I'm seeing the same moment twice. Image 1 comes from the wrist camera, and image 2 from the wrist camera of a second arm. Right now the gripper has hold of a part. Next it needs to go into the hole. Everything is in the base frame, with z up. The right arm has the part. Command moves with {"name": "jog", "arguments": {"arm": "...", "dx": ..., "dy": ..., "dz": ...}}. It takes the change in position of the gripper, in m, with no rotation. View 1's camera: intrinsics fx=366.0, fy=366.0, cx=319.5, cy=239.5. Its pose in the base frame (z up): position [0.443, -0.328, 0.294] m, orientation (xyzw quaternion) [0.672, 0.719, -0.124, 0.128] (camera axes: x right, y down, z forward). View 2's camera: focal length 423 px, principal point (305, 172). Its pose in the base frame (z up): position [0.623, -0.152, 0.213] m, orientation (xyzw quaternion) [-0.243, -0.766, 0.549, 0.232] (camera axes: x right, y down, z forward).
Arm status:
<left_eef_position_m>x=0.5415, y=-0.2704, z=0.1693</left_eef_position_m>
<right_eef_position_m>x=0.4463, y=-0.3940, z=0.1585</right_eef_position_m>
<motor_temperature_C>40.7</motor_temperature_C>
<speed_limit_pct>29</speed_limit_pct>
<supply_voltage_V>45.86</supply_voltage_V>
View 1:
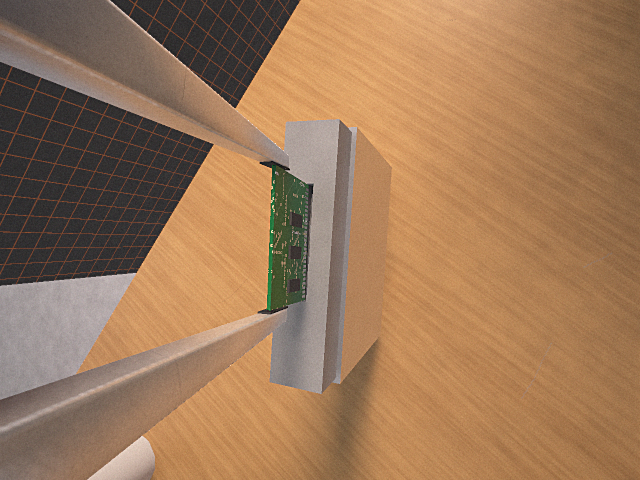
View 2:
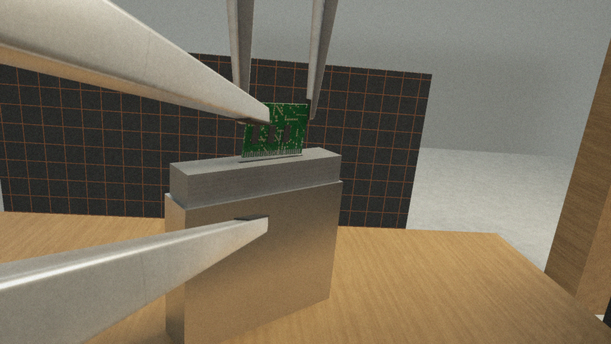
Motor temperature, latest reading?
40.7 C
